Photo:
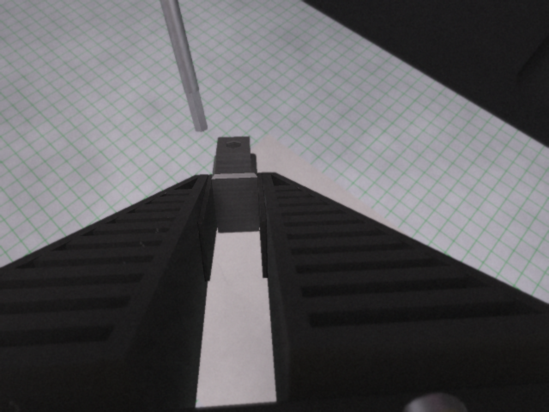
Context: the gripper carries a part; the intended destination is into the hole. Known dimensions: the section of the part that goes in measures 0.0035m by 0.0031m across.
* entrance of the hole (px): (233, 144)
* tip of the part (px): (201, 129)
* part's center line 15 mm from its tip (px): (186, 68)
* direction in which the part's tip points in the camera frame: [0.10, 0.77, 0.63]
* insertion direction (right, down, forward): [0.00, 0.81, 0.59]
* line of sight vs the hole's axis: 64°
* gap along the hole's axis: 2 mm
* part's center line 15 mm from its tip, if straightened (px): (193, 67)
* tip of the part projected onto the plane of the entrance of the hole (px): (202, 137)
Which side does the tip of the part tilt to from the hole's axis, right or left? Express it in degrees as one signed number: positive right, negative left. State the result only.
6
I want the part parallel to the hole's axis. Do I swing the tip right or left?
left
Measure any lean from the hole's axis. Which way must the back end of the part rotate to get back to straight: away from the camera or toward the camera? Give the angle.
Away from the camera, 2°
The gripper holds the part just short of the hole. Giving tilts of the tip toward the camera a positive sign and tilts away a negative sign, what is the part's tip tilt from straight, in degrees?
-2°
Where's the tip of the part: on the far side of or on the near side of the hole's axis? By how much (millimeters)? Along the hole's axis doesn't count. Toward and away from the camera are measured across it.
5 mm to the far side
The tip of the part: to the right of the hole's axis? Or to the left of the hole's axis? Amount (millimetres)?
7 mm left
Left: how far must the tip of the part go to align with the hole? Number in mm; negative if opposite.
-7
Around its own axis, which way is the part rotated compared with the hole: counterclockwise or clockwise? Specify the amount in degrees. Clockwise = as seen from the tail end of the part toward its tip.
Hard to tell from this view: probably between 12° clockwise and 20° counterclockwise. A closer look or another angle would help.
